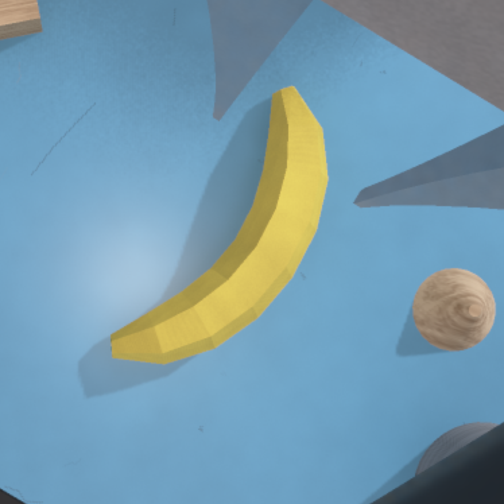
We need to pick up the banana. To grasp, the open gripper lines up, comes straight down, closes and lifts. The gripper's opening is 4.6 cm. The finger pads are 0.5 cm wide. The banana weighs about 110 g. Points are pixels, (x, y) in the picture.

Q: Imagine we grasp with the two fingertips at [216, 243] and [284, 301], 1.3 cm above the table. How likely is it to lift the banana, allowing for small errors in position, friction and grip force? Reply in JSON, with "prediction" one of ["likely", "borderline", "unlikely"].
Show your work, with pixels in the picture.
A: Way in: clear.
The fingers overlap it by 1.8 cm from their tips.
Width at the pads: 3.4 cm
Once gripped, the pads press on it head-on.
Weight: about 110 g
Center of mass: [248, 248], 1.3 cm horizontally from the middle of where it's gripped
The pads can hold that.
Answer: {"prediction": "likely"}
